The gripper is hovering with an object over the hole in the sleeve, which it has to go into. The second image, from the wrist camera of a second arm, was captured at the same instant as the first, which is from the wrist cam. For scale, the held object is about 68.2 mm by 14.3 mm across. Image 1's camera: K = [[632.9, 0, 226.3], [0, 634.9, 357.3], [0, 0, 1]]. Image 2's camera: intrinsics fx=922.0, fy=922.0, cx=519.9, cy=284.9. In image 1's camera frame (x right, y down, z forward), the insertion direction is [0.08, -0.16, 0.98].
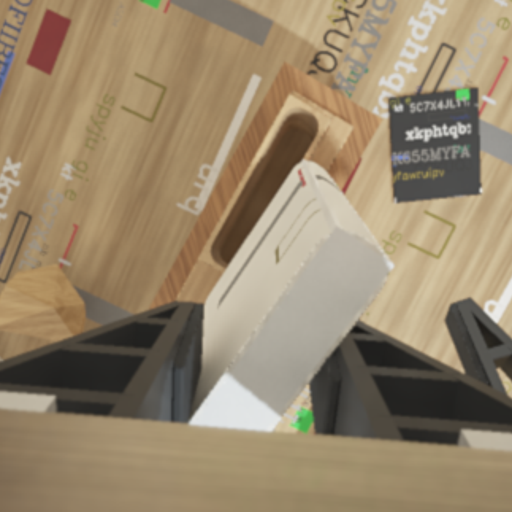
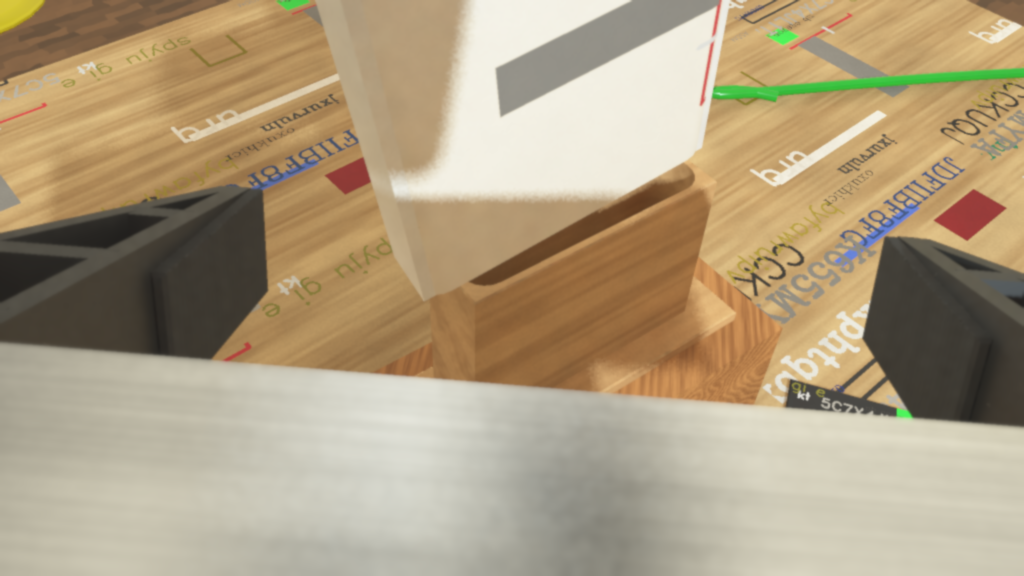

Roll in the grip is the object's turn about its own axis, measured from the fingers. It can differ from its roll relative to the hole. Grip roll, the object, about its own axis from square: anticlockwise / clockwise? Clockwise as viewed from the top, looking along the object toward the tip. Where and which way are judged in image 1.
Clockwise

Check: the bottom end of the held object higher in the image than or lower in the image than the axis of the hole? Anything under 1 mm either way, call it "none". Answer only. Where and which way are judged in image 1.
Lower

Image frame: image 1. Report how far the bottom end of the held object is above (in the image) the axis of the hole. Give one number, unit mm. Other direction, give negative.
-22

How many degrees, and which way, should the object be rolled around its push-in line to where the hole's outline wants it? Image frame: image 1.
4° counterclockwise.

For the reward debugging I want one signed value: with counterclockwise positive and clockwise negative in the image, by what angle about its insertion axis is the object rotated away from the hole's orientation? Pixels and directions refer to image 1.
-4°

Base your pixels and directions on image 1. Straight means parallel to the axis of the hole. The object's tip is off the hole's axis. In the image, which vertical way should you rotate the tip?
Down

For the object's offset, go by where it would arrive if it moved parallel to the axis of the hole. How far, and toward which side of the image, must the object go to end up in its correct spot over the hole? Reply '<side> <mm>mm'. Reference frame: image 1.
left 1mm

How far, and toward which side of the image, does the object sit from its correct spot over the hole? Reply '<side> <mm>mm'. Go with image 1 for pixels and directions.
right 1mm
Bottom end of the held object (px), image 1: [265, 246]
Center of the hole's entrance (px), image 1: [263, 190]
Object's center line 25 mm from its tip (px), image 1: [264, 262]
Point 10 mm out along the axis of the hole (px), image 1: [262, 187]
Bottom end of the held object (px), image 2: [554, 199]
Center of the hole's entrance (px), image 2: [579, 214]
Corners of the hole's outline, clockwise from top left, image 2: [439, 253], [664, 147], [705, 179], [477, 293]
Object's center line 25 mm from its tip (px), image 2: [552, 118]
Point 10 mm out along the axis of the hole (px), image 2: [582, 182]
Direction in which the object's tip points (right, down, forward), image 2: [0.05, 0.51, 0.86]
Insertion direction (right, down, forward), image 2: [-0.04, 0.68, 0.73]
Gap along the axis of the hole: 23 mm
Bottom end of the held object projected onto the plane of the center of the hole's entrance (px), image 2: [547, 277]
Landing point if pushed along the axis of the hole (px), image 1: [266, 247]

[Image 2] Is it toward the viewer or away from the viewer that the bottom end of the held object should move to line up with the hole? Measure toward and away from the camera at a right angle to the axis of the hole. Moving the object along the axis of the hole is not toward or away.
Away

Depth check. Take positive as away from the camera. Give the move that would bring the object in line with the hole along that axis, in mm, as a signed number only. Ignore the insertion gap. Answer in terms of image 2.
+22

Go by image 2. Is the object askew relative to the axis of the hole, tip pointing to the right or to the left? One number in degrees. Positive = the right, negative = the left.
3

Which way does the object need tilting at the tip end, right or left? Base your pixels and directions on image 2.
Left
